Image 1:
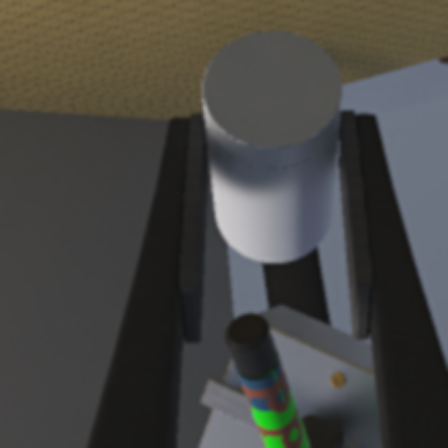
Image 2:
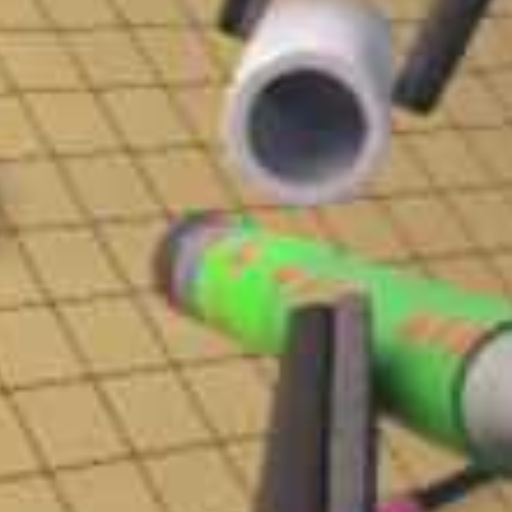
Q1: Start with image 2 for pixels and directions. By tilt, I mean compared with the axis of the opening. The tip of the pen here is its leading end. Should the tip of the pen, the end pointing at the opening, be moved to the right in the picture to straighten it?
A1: Yes
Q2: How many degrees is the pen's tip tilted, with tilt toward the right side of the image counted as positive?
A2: -18°
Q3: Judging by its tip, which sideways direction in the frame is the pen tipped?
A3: Left
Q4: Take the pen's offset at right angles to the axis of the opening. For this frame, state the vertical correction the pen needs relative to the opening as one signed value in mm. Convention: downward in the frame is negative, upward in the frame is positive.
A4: -0.9 mm
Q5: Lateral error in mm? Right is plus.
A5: -6.4 mm
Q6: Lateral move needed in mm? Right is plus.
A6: 6.4 mm
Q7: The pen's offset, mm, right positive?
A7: -6.4 mm
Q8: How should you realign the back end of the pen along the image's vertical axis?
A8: Tilt it down
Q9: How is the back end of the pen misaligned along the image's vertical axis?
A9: Tilted up
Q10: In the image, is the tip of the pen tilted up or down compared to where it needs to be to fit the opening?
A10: down
